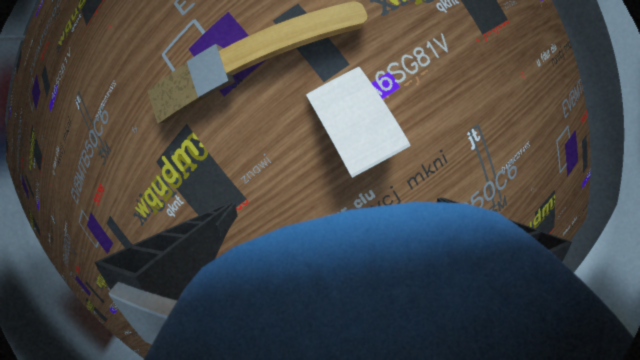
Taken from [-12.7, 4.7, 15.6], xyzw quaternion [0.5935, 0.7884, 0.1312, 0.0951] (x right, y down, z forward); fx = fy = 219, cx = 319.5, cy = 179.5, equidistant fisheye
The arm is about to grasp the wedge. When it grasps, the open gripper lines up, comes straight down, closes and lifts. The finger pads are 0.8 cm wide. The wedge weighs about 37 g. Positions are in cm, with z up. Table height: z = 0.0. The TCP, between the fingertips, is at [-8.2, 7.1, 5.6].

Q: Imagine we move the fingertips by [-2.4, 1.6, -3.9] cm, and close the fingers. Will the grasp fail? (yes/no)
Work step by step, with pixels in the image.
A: Open fingertips: [285, 158] and [440, 158]
Their height above the table: 1.7 cm
Way in: clear.
The fingers overlap it by 1.3 cm from their tips.
They meet a corner or a slope.
That's too steep for friction to hold.
Answer: yes

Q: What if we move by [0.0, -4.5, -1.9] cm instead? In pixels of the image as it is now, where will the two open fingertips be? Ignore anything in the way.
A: [186, 177] and [358, 173]

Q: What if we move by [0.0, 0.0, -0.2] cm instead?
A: [237, 208] and [434, 203]
